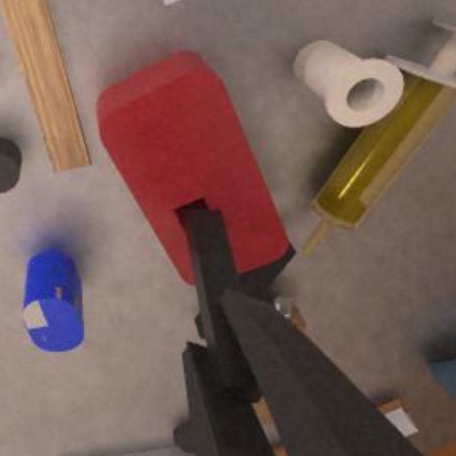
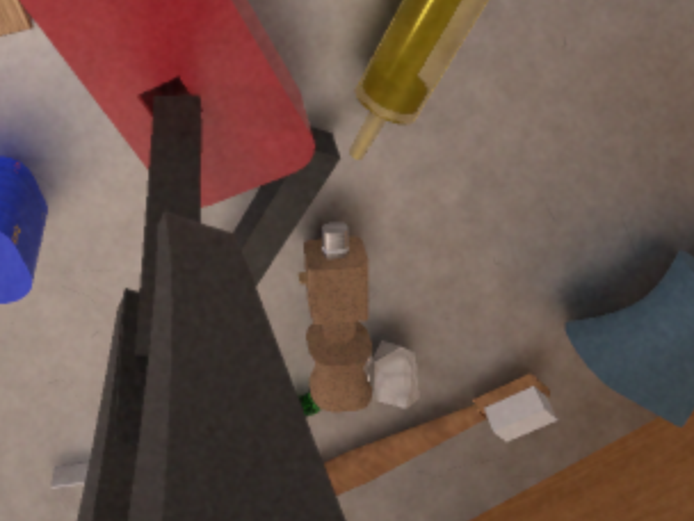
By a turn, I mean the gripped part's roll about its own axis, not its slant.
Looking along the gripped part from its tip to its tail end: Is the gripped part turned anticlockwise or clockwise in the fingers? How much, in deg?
Clockwise, 26 degrees
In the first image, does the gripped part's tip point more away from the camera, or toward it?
Away
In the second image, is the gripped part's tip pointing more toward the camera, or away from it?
Away
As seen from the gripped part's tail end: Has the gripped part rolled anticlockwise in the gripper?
Yes
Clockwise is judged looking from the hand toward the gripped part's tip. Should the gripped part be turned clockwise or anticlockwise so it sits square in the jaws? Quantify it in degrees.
Clockwise, 26 degrees
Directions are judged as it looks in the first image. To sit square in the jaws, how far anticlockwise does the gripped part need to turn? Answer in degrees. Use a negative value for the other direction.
-26
